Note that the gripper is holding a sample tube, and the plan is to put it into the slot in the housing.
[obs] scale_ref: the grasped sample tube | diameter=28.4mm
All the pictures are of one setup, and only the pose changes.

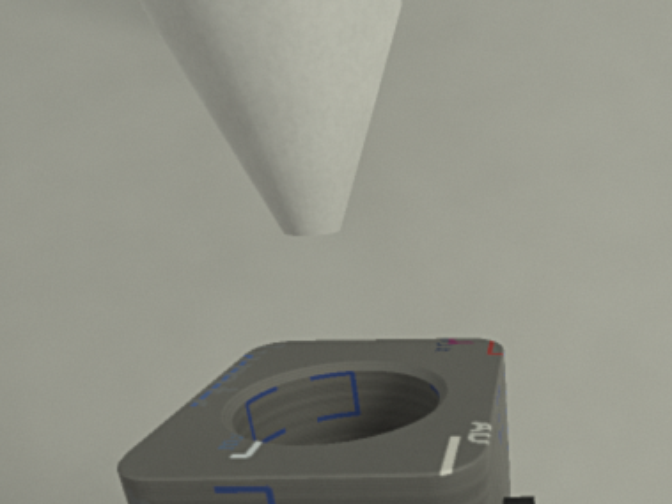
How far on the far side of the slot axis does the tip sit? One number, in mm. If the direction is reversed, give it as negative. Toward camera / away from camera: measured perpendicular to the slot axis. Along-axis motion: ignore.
0.0

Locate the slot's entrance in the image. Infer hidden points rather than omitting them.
(338, 396)

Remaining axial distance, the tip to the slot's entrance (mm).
23.5 mm

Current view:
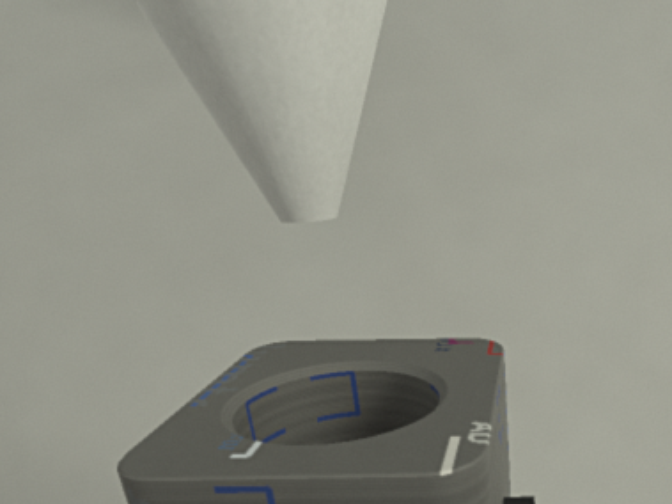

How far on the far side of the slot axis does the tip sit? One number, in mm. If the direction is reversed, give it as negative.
0.3

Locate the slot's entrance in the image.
(338, 396)

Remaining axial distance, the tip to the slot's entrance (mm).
25.0 mm

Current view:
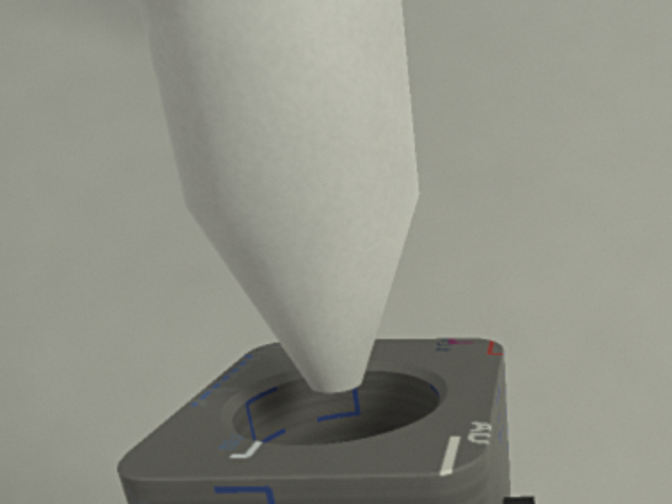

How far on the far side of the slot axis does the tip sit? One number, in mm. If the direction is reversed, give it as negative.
0.0

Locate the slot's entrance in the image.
(338, 396)

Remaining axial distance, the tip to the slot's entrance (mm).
2.1 mm

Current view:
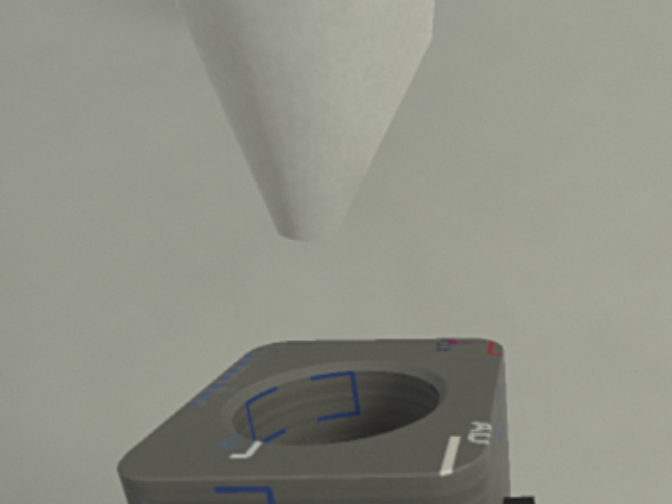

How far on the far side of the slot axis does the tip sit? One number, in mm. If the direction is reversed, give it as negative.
2.0

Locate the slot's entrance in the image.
(338, 396)

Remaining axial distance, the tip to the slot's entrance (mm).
22.9 mm

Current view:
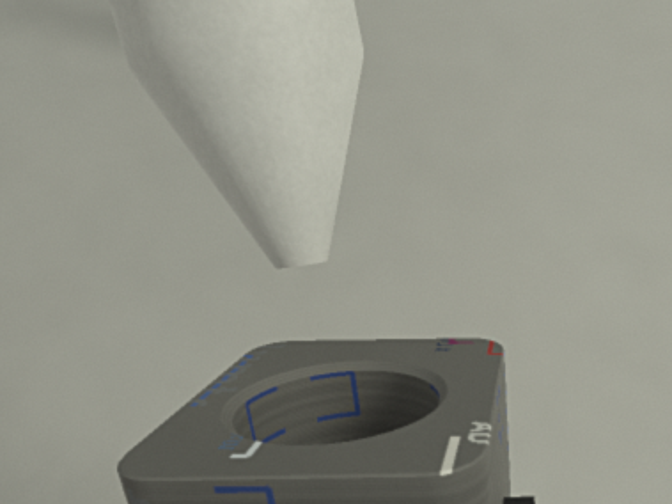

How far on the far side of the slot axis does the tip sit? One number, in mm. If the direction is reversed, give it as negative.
6.0

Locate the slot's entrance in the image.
(338, 396)

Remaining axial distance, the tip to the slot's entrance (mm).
18.2 mm
